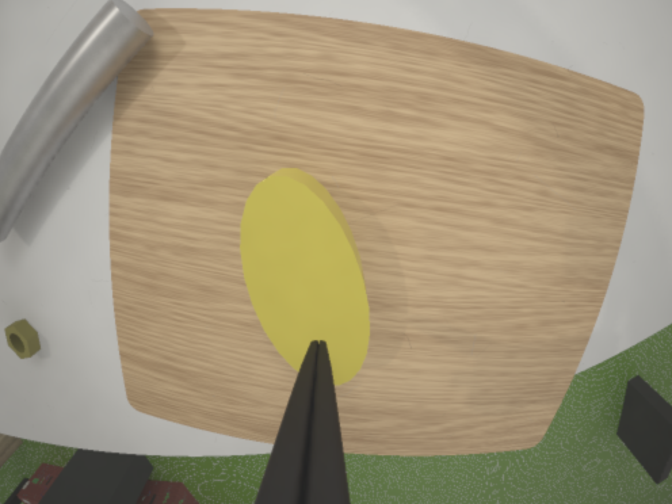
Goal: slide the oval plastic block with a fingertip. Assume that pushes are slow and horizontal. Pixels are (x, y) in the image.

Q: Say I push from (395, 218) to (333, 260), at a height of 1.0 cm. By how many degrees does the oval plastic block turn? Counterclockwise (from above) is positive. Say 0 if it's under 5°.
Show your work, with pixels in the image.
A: In the image, it goes mostly left.
The center of mass is at (309, 279). Projected to the push's height, it's at (310, 273).
The push's line passes through the center of mass.
Pushing left, through the center of mass, slides it with almost no turn.
Answer: 0
